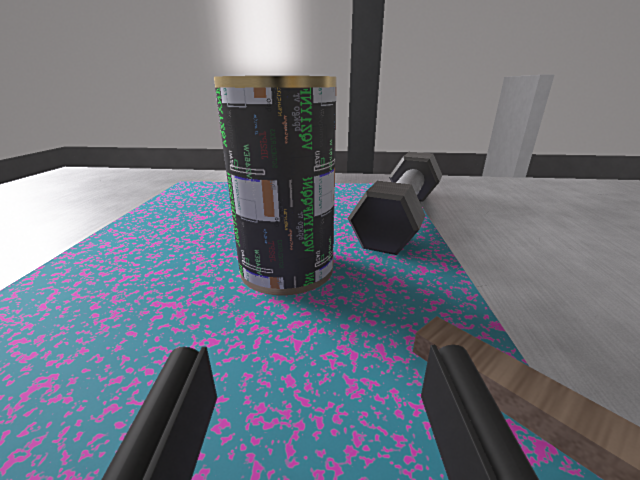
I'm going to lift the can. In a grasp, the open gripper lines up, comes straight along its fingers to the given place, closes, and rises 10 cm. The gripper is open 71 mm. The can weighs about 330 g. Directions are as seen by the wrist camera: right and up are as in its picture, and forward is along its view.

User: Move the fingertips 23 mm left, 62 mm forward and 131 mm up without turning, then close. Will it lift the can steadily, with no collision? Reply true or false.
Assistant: true

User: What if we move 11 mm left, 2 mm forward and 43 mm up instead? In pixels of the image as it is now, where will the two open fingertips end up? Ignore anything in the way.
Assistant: [180, 244] and [390, 243]

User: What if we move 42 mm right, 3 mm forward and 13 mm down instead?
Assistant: [337, 408] and [543, 406]
